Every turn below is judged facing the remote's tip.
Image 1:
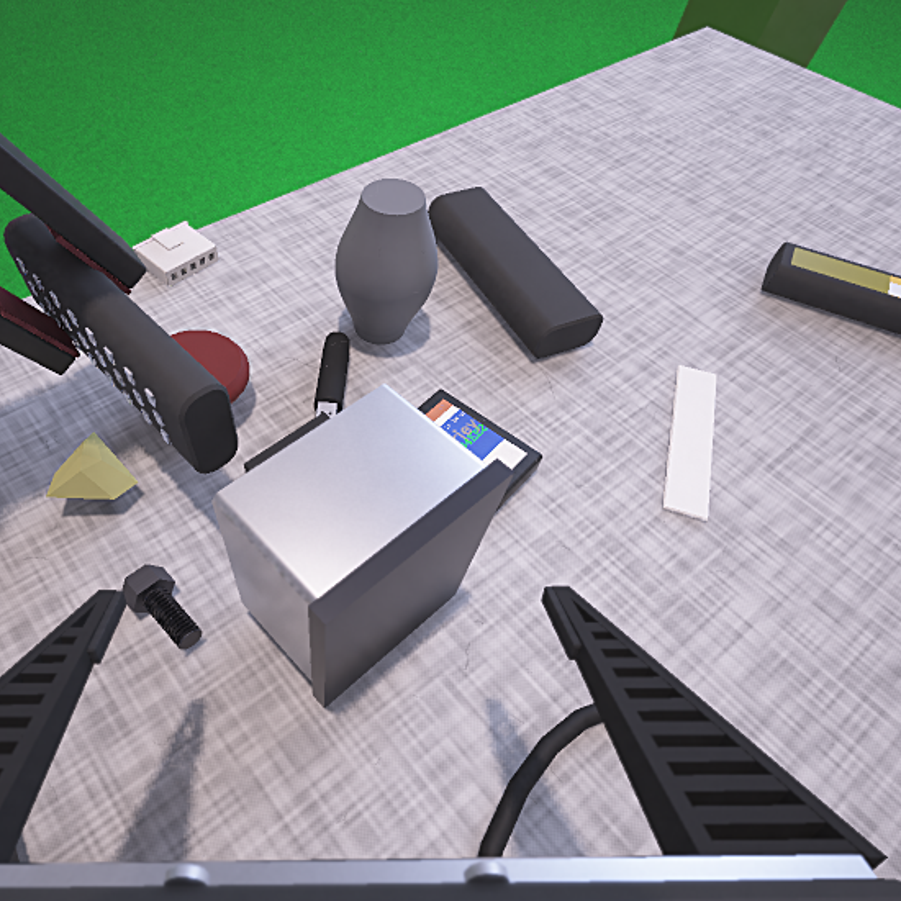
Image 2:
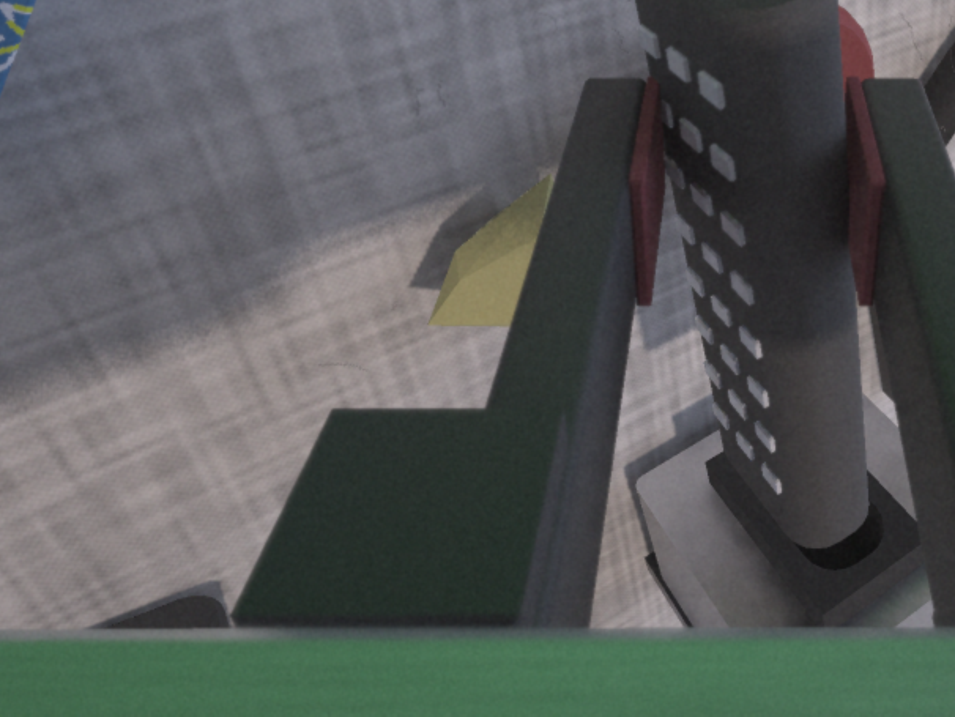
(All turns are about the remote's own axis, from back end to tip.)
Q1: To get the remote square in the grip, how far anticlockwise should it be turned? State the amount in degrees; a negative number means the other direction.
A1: 32
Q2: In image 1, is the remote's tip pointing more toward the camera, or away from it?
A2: Toward
